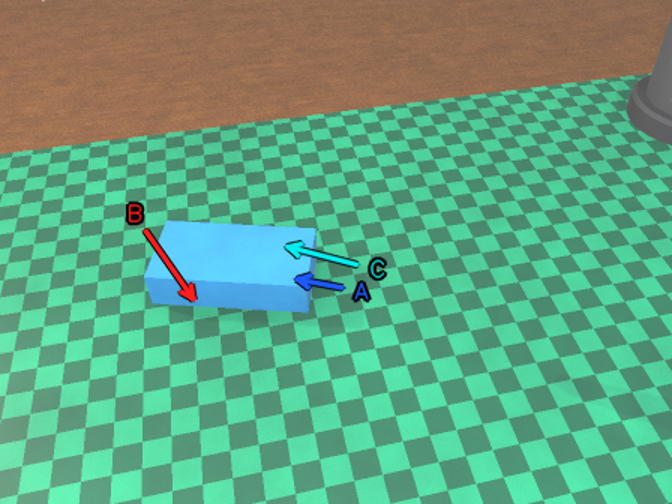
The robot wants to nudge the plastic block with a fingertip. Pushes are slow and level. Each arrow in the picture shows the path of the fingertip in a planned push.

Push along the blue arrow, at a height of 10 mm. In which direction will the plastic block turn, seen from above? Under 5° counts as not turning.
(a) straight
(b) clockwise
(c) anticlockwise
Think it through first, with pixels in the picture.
The push goes from (341, 287) to (297, 279).
In the picture, it goes mostly left.
The center of mass is at (235, 265).
The push's line passes through the center of mass.
Pushing left, through the center of mass, slides it with almost no turn.
Answer: a
